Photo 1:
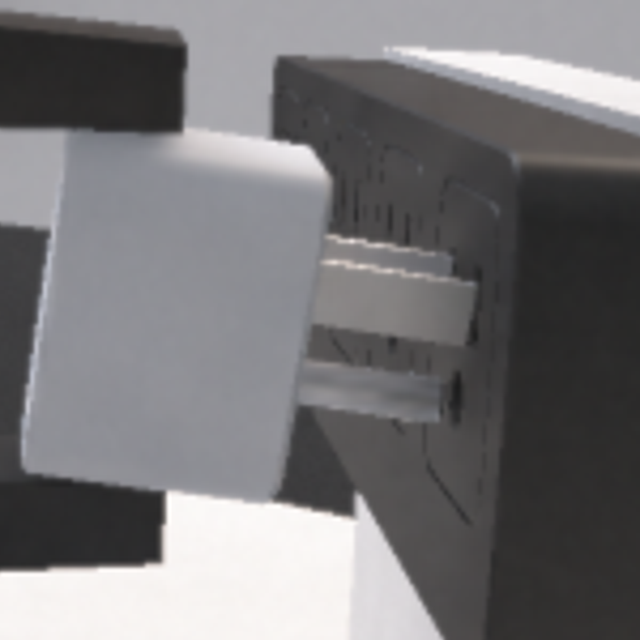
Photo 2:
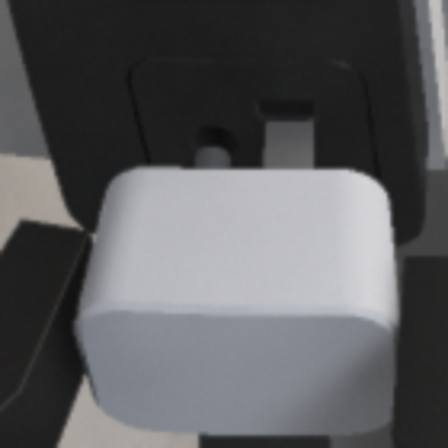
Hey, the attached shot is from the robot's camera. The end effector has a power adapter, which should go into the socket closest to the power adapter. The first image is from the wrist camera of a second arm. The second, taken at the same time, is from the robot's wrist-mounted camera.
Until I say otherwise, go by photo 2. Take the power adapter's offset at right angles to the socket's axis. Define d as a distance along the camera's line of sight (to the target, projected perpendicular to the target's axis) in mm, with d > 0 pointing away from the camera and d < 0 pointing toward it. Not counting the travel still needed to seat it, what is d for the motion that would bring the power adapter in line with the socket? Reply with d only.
-1.5
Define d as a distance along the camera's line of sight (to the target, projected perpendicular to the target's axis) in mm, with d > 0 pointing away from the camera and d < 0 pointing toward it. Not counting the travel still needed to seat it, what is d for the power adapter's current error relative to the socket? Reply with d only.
1.5
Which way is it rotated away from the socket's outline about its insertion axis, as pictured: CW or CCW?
CW
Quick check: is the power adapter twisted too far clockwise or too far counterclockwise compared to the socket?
clockwise
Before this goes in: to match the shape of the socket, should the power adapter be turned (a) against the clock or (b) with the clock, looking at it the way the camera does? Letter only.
a
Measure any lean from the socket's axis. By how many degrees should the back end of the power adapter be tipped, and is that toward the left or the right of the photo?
6.2°, toward the left.
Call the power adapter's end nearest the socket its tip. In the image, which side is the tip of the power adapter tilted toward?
Left
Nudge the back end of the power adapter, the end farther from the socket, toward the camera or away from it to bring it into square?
Away from it
